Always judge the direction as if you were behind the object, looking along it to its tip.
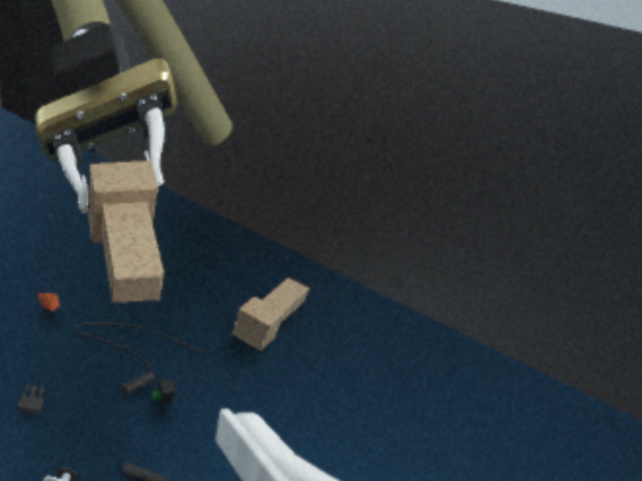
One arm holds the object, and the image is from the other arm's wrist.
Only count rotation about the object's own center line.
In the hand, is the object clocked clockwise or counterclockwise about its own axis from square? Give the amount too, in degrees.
Counterclockwise, 19 deg
